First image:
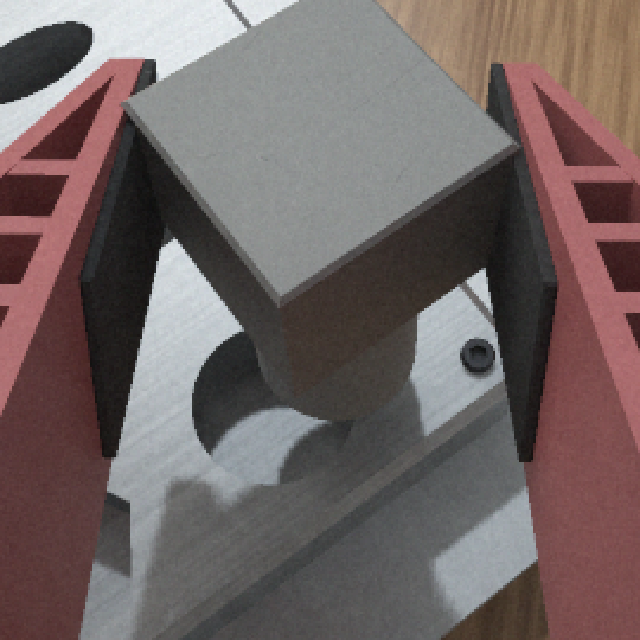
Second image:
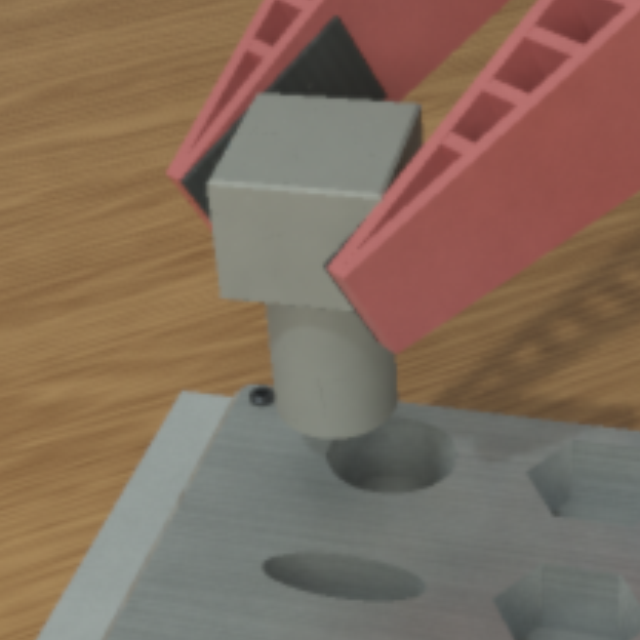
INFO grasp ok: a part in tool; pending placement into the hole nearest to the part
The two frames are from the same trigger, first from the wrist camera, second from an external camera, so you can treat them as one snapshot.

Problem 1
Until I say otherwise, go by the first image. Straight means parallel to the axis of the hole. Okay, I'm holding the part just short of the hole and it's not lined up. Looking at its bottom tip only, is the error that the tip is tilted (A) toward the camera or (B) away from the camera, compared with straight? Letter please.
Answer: A
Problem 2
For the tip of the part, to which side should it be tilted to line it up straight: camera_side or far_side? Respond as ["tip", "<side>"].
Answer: ["tip", "far_side"]
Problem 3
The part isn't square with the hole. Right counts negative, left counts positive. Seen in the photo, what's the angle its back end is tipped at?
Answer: 3°
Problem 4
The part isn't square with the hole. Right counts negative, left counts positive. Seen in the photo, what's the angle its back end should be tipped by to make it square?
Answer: -3°
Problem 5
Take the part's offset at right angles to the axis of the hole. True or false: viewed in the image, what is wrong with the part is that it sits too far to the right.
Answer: True
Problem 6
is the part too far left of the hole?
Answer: no
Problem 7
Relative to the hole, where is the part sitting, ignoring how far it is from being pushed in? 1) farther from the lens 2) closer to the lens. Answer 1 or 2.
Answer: 1
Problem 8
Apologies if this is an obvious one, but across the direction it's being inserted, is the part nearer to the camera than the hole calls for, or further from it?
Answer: further
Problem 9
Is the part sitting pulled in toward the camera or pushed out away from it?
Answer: Pushed out away from the camera, 3.9 mm.
